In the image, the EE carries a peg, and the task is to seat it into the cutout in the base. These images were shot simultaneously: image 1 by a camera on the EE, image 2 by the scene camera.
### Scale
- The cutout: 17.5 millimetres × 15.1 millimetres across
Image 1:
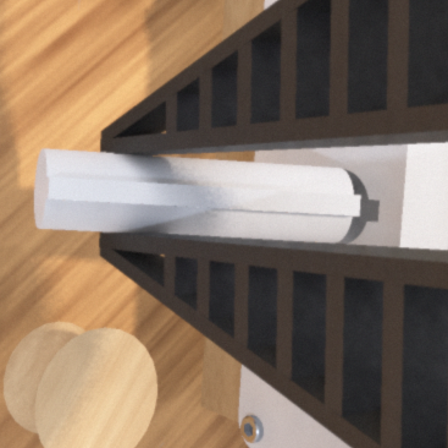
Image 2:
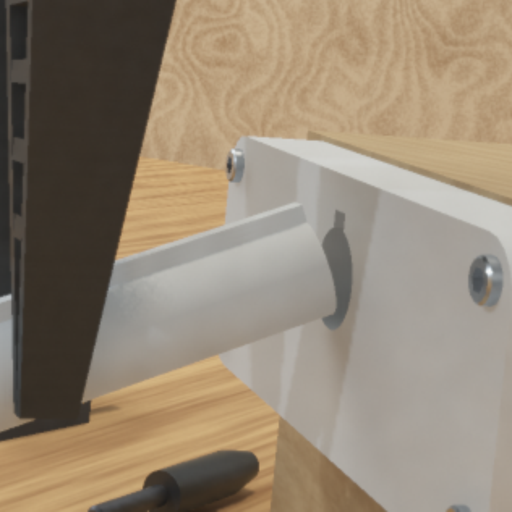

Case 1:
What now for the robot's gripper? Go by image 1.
Tilt the peg's rear end 3° down in the image and 20° closer to the camera, pivoting on its tip. Turn it 4° clockwise, as seen from its rear end. Move the peg 1.6 mm farther from the camera. Then push it straight in.

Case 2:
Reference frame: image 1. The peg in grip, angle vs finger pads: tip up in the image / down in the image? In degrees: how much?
3° down
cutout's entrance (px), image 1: (339, 206)
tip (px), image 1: (335, 205)
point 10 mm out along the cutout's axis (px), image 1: (302, 207)
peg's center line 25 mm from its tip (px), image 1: (214, 198)
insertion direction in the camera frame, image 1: [0.85, -0.01, 0.52]
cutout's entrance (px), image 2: (333, 278)
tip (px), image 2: (316, 266)
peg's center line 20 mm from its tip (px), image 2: (184, 311)
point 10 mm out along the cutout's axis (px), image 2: (268, 276)
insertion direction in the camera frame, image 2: [0.91, 0.07, 0.42]
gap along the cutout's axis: 2.7 mm
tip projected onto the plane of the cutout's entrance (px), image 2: (333, 267)
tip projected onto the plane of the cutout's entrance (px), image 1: (345, 205)

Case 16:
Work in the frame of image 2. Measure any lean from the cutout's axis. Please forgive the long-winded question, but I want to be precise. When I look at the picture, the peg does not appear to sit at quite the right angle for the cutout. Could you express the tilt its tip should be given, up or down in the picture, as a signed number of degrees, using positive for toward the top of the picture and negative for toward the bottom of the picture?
-20°

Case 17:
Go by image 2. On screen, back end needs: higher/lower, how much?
Higher, 20°
